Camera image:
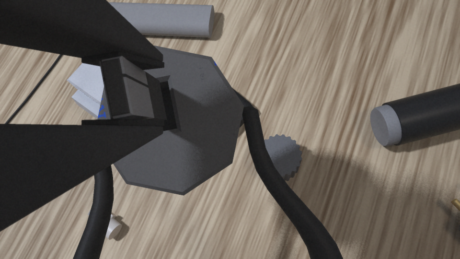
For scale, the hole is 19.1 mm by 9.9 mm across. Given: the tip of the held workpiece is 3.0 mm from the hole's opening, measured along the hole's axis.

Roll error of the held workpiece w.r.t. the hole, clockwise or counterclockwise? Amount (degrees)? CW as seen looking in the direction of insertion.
0.0°
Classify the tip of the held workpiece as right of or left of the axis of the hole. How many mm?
0.6 mm left
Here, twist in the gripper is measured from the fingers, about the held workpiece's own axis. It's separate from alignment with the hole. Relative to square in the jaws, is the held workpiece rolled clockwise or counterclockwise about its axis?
Counterclockwise
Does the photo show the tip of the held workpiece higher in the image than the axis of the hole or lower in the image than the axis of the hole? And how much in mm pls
1.7 mm higher
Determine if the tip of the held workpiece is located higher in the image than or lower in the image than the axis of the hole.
Higher
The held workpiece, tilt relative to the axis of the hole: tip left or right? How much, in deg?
0.1° right
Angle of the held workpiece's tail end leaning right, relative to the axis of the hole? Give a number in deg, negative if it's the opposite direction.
-0.1
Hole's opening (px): (159, 106)
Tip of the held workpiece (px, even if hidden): (156, 101)
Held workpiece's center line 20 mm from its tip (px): (142, 96)
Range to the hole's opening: 13.9 cm
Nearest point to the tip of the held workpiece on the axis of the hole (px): (157, 106)
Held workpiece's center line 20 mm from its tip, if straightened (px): (142, 96)
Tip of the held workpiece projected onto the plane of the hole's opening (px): (157, 102)
